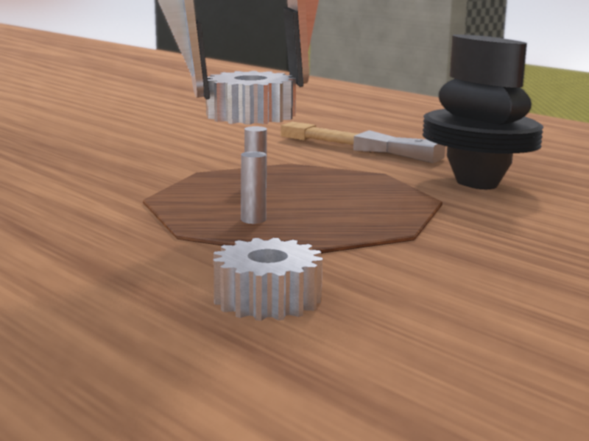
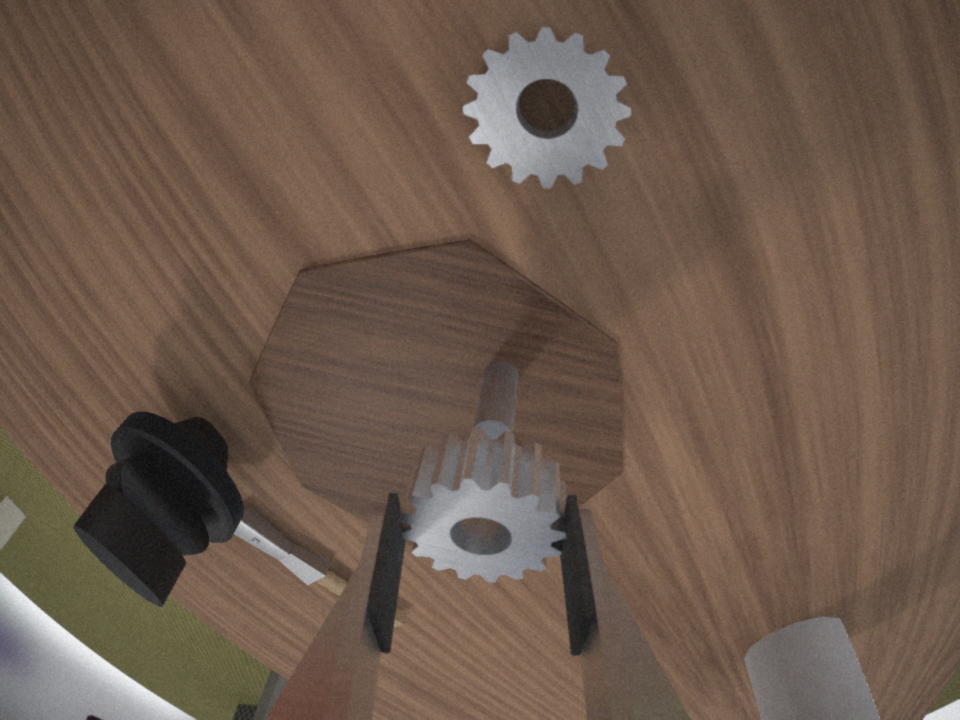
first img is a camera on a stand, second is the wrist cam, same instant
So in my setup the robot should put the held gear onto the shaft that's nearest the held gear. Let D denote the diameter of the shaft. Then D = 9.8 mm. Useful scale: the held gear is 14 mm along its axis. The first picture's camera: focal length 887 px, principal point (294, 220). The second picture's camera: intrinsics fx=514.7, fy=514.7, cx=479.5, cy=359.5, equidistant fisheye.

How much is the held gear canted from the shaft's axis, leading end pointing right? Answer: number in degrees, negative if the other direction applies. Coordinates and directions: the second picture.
0
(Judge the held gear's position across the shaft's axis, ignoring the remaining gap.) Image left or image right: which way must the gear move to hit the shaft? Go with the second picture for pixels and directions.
Image left
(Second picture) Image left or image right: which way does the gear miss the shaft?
Image right
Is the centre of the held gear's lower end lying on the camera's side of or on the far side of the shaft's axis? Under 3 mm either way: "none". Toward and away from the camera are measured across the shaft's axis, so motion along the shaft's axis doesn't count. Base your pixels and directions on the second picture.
none
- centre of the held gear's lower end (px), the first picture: (251, 115)
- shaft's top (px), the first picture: (253, 154)
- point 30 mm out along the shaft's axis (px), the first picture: (253, 76)
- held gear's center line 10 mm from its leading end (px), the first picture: (250, 89)
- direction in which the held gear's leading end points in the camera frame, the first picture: [-0.01, 0.95, 0.31]
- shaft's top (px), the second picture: (491, 436)
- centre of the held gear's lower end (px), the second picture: (487, 486)
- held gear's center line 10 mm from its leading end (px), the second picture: (483, 520)
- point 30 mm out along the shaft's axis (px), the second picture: (476, 533)
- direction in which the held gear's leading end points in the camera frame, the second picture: [0.11, -0.54, 0.84]
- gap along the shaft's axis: 0.0149 m
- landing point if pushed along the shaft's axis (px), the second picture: (494, 442)
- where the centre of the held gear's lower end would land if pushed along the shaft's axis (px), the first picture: (251, 153)
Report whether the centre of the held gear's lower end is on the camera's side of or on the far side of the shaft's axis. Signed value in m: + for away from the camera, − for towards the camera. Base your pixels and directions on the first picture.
0.0017
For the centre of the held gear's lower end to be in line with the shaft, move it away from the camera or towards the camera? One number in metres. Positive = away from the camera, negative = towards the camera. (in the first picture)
-0.0017
